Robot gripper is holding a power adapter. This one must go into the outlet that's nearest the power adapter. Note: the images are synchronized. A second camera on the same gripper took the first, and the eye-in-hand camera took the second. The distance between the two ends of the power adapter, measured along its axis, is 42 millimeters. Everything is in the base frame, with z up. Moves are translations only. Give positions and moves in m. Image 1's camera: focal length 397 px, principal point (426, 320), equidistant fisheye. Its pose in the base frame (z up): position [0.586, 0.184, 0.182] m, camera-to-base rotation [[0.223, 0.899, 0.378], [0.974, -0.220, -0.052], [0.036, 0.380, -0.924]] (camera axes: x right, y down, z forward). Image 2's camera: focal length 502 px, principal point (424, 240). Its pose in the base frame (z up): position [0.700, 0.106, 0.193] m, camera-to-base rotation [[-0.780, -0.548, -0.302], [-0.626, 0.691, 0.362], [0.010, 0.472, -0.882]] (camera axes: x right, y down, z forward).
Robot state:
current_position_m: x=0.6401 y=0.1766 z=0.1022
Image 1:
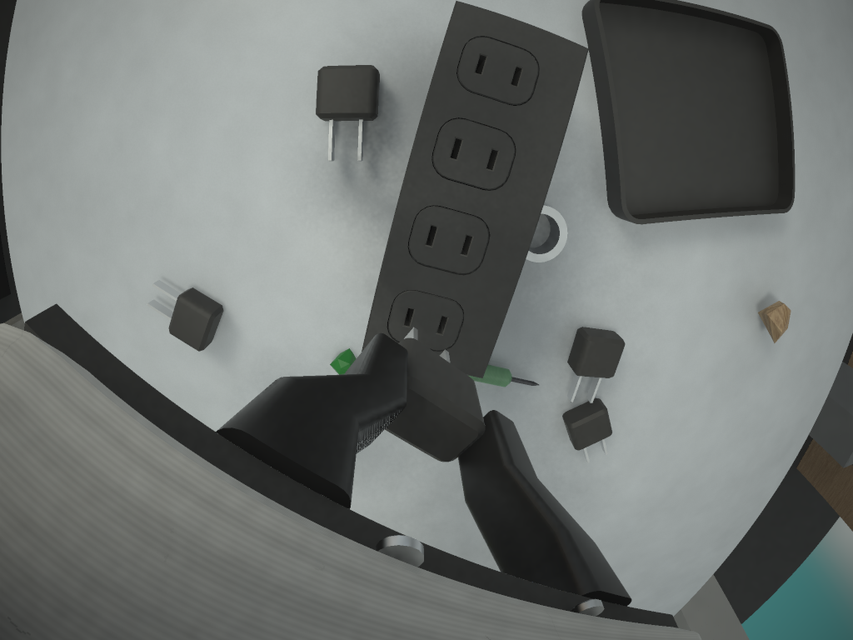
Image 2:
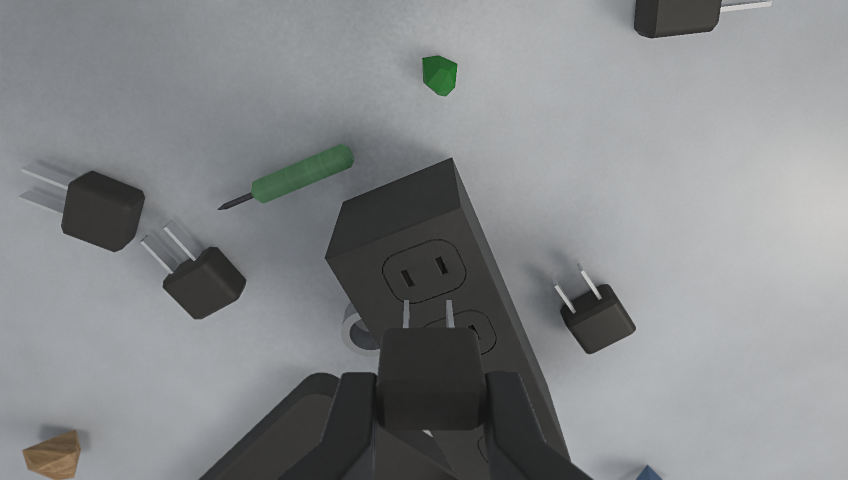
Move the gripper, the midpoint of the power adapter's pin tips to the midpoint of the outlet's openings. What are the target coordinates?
x=0.6405 y=0.1774 z=0.0813
